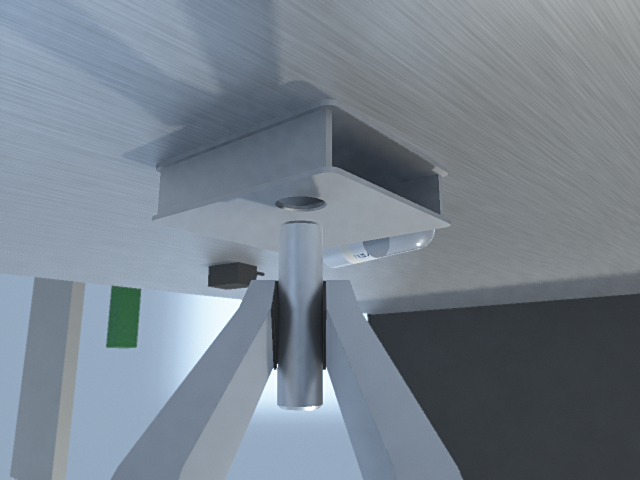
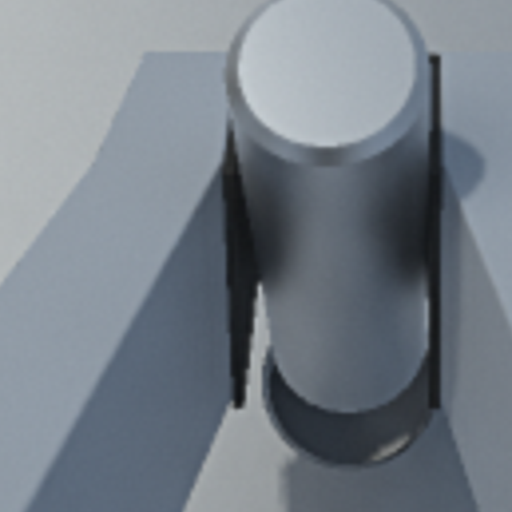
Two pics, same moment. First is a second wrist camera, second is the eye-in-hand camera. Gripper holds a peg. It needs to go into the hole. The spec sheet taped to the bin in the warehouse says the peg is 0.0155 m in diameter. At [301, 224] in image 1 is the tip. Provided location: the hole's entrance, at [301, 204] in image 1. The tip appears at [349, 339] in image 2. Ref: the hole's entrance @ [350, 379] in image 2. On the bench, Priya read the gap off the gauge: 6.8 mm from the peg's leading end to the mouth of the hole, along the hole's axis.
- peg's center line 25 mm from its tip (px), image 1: [300, 295]
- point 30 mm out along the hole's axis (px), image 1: [300, 288]
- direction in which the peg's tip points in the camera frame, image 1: [0.00, -0.98, 0.17]
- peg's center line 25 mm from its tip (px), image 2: [342, 248]
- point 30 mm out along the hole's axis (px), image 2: [342, 292]
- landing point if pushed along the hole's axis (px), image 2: [351, 357]
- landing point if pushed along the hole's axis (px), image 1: [301, 206]
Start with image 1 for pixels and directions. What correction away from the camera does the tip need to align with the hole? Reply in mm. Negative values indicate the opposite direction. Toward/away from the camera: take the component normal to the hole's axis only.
-2.2
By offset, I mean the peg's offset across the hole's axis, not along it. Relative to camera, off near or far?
Far
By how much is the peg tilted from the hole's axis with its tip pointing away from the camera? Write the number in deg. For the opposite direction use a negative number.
-3
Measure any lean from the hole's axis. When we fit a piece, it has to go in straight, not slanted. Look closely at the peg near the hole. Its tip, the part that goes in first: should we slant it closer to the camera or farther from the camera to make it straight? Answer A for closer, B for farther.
B
